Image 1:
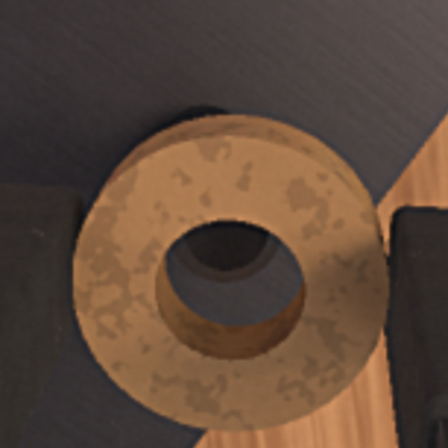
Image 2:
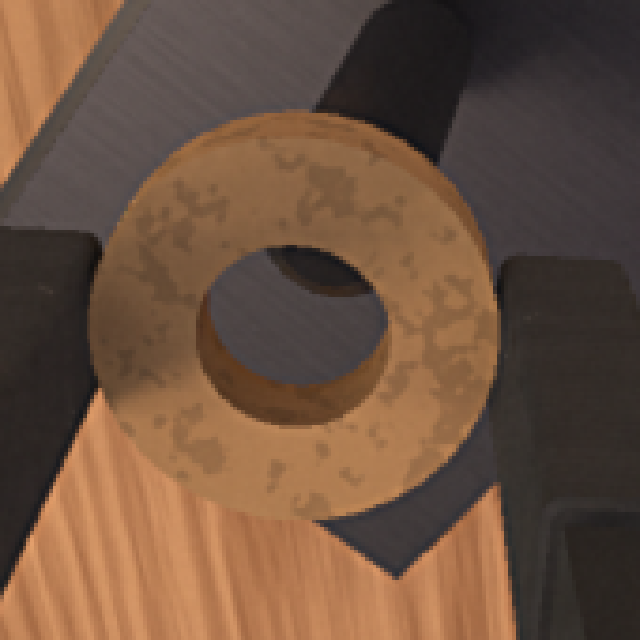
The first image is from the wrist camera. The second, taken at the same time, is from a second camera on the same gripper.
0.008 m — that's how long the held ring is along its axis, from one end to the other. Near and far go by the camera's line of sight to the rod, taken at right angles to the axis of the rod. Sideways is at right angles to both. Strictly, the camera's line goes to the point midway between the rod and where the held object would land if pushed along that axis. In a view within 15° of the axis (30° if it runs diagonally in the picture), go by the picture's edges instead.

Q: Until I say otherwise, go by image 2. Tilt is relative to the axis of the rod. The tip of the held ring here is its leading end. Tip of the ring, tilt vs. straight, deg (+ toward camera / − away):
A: -9°

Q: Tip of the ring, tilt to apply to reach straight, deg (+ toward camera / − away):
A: 9°
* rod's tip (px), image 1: [226, 229]
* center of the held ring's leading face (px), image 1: [235, 261]
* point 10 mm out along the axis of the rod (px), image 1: [232, 251]
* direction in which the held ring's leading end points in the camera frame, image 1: [0.04, -0.39, 0.92]
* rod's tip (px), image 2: [330, 236]
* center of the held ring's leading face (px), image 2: [299, 300]
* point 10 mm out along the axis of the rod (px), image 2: [308, 285]
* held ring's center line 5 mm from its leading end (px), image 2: [295, 323]
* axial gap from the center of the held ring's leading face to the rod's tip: 13.4 mm
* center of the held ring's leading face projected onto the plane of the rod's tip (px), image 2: [330, 234]
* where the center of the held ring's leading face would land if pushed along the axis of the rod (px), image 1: [227, 230]

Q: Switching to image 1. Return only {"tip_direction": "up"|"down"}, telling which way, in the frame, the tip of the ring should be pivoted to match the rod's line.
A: {"tip_direction": "down"}

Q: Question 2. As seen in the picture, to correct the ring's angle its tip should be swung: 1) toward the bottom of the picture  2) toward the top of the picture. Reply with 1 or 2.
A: 1
